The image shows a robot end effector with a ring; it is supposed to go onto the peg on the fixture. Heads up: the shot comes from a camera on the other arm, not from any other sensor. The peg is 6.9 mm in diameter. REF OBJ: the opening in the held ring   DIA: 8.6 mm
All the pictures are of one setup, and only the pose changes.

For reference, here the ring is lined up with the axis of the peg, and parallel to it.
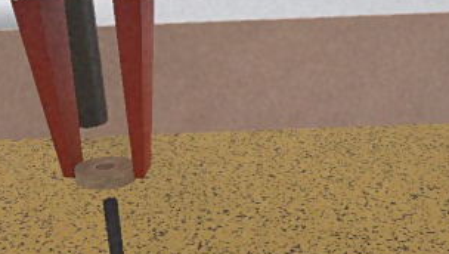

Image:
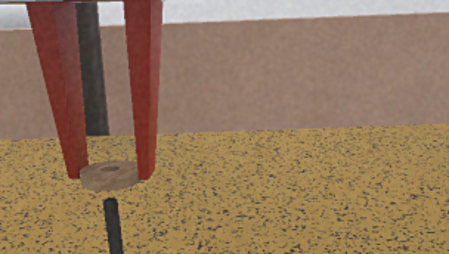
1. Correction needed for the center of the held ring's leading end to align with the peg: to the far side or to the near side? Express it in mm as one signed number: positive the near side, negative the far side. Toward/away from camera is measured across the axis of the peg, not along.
1.6
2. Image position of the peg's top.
[109, 199]

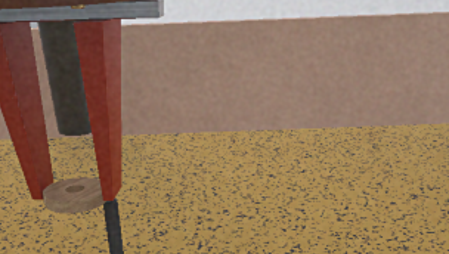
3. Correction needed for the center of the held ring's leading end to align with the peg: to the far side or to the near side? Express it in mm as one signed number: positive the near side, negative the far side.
-3.3
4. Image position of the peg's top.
[109, 199]

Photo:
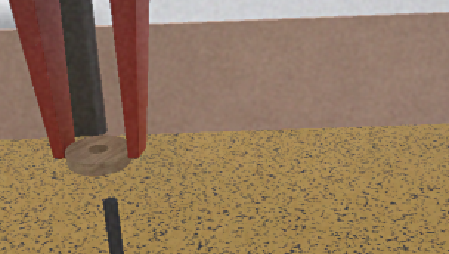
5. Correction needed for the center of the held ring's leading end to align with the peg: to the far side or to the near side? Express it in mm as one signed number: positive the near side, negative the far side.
-6.6
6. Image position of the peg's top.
[109, 199]

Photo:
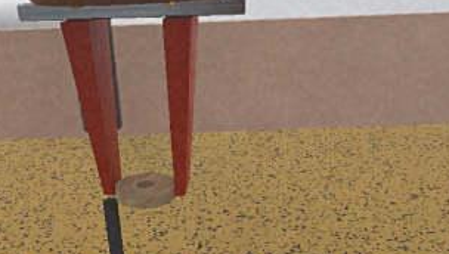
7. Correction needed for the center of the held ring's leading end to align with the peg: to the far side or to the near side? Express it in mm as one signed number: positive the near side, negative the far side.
-5.7
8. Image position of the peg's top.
[109, 199]

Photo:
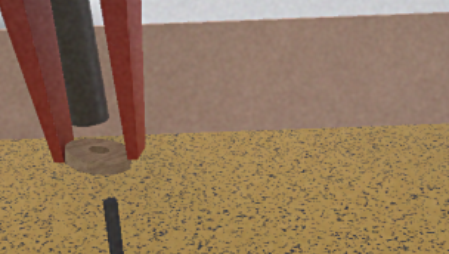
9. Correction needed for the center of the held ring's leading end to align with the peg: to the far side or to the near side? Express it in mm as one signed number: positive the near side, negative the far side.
-7.8
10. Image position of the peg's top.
[109, 199]

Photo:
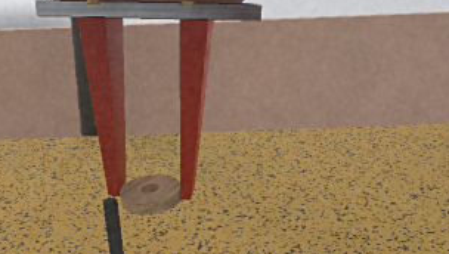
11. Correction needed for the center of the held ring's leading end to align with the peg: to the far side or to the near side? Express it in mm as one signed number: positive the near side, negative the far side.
-8.3
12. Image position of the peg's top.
[109, 199]

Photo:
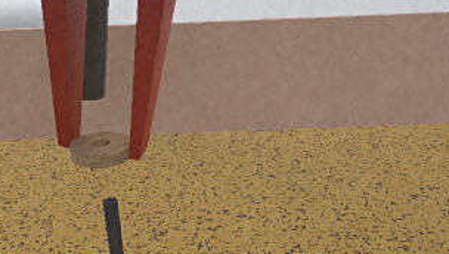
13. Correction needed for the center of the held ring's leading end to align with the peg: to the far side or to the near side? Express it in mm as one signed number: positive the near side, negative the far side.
3.5
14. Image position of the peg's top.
[109, 199]
